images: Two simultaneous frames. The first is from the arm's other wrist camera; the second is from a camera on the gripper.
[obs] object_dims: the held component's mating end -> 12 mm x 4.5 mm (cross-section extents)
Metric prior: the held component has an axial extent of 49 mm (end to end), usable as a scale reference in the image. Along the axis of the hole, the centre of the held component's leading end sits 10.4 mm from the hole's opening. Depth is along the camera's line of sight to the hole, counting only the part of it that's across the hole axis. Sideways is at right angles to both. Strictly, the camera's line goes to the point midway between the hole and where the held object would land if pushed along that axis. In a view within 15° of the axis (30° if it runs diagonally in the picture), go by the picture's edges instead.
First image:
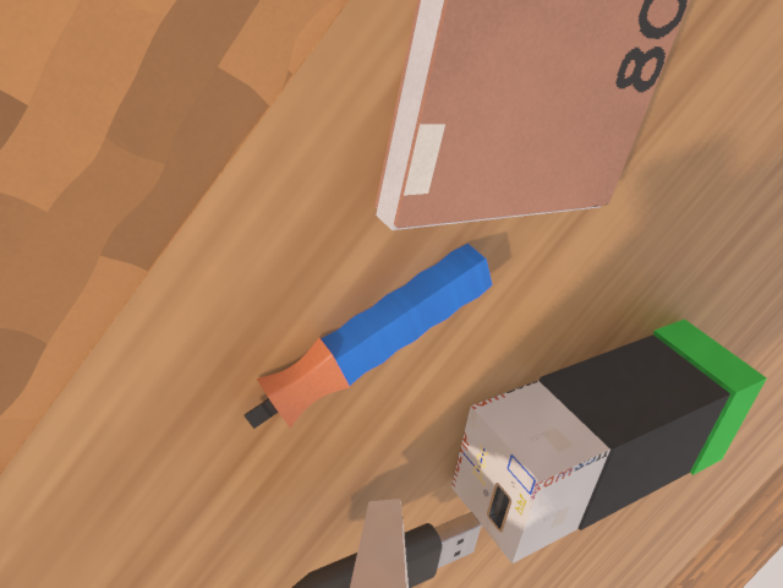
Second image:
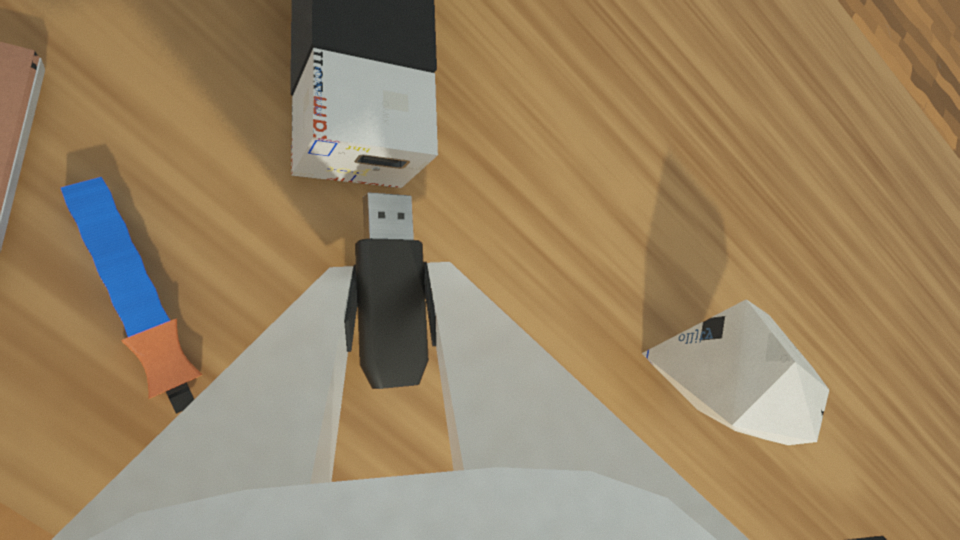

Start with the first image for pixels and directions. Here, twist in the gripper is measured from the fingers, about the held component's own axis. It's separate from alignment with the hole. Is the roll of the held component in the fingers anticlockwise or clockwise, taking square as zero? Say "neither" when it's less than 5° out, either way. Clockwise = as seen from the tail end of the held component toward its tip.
clockwise
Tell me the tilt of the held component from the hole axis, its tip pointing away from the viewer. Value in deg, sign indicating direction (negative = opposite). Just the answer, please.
-4
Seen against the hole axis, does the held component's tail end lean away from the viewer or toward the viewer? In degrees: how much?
away, 4°
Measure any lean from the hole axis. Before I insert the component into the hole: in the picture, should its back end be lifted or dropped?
Dropped
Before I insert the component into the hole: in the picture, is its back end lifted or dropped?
Lifted
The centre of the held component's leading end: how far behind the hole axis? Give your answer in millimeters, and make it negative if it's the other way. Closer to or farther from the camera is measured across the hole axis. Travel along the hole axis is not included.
-1
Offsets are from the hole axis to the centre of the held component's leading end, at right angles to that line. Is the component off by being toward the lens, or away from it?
Toward the lens, 1 mm.
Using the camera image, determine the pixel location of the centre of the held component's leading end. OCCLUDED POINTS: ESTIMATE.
(473,531)
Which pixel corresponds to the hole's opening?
(499,507)
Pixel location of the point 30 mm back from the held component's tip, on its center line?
(365,578)
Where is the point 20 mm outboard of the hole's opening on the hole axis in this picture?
(435,537)
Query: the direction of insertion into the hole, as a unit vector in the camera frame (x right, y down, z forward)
[0.85, -0.23, 0.48]
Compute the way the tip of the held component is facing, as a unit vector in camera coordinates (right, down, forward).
[0.88, -0.23, 0.41]
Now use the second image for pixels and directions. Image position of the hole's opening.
(382,161)
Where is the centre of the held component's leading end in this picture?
(387,195)
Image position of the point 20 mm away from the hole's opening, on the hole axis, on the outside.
(383,234)
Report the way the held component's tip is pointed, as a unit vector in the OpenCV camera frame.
[-0.06, -0.99, 0.12]
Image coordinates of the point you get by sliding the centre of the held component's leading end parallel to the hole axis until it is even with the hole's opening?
(386,158)
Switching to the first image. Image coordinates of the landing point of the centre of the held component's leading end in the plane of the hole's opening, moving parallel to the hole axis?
(505,516)
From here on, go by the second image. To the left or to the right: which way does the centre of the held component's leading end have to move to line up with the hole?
left
